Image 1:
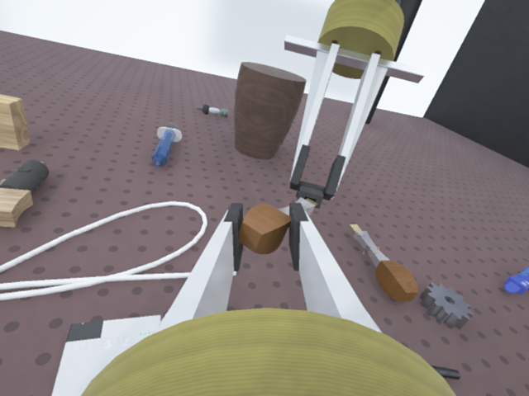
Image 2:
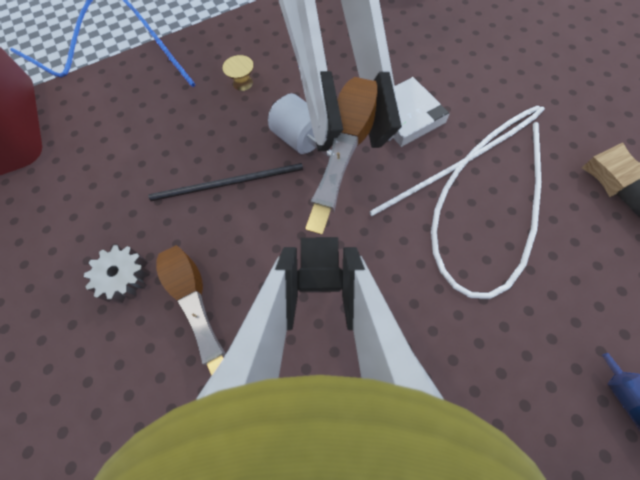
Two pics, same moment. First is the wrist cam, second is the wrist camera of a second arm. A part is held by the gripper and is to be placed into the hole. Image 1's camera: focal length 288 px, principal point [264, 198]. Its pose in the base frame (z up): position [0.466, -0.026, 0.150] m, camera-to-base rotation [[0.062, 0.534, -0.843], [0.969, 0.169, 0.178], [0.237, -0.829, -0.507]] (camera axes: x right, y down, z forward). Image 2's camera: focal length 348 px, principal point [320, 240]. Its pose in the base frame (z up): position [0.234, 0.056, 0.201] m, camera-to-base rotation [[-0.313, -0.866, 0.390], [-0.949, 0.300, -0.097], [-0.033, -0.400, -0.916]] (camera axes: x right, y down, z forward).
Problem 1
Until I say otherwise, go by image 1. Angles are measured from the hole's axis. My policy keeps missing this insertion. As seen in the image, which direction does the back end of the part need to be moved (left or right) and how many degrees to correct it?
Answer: Right, 19 degrees
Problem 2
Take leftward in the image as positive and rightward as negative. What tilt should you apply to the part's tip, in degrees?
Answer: 19°
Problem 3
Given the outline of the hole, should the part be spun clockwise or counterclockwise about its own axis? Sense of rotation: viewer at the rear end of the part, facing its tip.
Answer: counterclockwise
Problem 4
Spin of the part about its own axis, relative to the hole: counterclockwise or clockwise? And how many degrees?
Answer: clockwise, 9 degrees
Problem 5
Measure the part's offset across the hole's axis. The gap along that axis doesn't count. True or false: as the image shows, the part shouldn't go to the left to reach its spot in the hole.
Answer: False
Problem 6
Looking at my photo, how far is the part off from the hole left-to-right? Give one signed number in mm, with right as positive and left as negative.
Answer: +2 mm
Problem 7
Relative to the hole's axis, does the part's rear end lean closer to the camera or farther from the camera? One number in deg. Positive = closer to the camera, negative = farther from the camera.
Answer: +4
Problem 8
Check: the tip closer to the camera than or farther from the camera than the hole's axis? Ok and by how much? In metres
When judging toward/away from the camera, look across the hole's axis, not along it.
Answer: 0.000 m
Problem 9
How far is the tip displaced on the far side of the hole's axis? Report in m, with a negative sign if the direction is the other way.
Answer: 0.000
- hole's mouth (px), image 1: [309, 199]
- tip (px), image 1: [312, 202]
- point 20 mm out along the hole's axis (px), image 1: [308, 208]
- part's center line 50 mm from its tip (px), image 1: [280, 219]
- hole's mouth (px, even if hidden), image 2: [319, 239]
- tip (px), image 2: [314, 231]
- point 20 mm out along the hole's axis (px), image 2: [318, 198]
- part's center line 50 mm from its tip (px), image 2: [346, 139]
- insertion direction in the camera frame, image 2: [0.02, 0.98, -0.22]
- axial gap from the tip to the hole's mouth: 0.004 m
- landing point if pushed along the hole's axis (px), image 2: [314, 239]
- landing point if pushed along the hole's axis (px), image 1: [312, 200]
